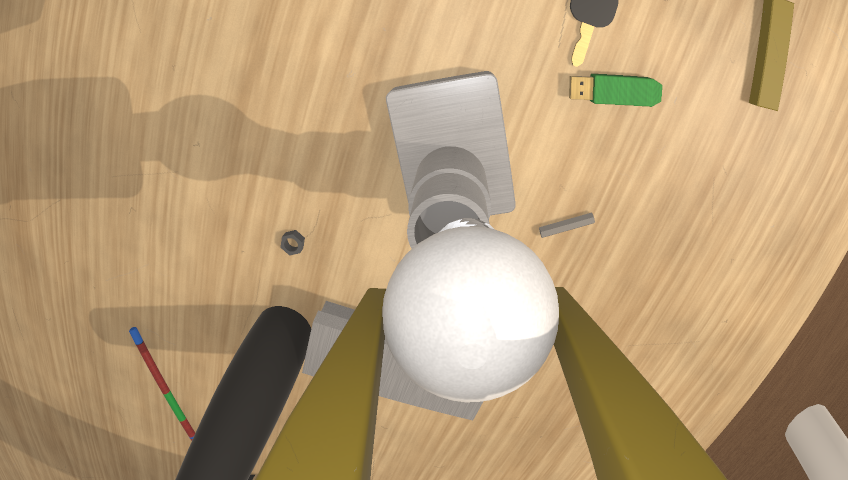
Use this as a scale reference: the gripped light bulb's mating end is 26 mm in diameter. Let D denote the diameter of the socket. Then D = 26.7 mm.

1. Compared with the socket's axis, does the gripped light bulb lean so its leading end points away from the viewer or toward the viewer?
away
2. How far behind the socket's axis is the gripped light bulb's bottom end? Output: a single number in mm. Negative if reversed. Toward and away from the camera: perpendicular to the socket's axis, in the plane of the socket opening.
-0.5
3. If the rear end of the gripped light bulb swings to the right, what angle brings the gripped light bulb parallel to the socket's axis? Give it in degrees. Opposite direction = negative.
0
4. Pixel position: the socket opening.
(448, 233)
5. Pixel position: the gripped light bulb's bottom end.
(467, 251)
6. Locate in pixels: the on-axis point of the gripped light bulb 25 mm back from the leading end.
(468, 275)
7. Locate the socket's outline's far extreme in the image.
(448, 263)
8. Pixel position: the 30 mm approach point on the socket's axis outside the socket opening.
(446, 270)
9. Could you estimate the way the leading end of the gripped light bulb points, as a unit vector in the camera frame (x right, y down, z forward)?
[0.07, -0.26, 0.96]
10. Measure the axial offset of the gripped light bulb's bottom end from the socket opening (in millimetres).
17.4
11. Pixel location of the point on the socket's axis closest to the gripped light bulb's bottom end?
(447, 253)
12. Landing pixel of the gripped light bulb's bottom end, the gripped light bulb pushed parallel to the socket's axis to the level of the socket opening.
(466, 232)
